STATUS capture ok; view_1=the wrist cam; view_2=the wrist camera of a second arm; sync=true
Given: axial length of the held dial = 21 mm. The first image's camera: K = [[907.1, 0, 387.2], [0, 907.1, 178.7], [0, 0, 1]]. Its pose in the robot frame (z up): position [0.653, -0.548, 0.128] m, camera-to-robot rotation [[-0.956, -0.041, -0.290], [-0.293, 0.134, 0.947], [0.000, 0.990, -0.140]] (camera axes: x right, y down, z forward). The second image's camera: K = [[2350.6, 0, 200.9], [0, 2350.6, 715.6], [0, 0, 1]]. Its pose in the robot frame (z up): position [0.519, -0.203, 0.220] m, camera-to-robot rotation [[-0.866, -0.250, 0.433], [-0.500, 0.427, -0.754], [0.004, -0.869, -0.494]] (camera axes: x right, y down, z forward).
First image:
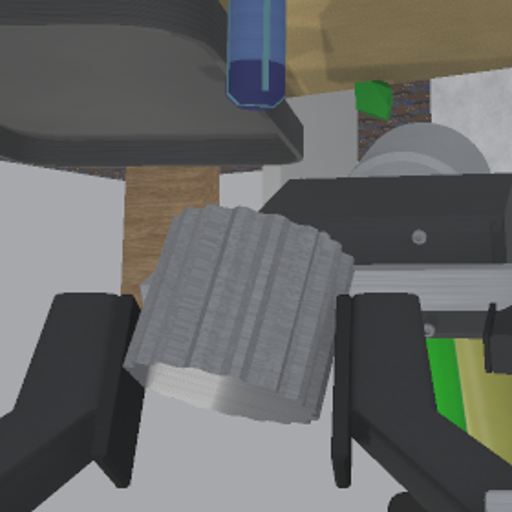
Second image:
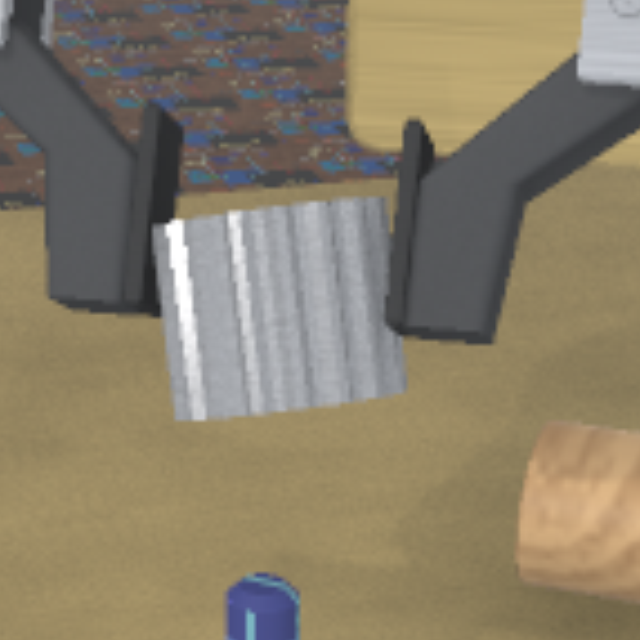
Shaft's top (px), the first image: (255, 106)
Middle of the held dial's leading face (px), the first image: (264, 246)
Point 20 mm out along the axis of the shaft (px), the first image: (252, 242)
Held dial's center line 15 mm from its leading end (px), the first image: (234, 349)
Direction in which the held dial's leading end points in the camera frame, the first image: [0.20, -0.88, 0.44]
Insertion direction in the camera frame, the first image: [0.00, -0.99, 0.14]
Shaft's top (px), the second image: (263, 584)
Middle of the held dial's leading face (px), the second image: (291, 406)
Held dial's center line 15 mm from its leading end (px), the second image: (274, 270)
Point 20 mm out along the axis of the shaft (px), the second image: (266, 422)
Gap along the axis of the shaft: 20.8 mm
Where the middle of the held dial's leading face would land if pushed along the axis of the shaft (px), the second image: (287, 573)
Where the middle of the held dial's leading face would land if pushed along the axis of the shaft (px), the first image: (267, 101)

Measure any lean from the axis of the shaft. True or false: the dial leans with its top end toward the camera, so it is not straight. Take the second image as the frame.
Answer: False

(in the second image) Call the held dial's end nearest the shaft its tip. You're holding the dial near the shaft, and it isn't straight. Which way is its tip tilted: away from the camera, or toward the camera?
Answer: toward

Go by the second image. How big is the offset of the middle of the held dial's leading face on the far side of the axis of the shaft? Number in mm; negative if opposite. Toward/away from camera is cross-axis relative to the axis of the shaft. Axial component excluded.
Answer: 2.9

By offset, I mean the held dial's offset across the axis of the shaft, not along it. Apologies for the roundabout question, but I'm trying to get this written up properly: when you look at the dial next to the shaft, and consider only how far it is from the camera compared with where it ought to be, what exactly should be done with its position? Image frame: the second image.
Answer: Move it closer to the camera

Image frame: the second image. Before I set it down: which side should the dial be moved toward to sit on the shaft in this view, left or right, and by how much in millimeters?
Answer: Left, 2.8 millimeters

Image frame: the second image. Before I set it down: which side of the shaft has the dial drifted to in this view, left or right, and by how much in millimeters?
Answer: Right, 2.8 millimeters

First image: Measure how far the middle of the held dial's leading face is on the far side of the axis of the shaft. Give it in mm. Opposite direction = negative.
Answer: -3.7

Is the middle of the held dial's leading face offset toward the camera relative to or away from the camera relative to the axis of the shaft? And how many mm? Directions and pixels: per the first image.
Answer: 3.7 mm toward

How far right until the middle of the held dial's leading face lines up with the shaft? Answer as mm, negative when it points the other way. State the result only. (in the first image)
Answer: -1.7

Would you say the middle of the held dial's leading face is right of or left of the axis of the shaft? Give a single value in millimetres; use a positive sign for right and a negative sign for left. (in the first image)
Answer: 1.7
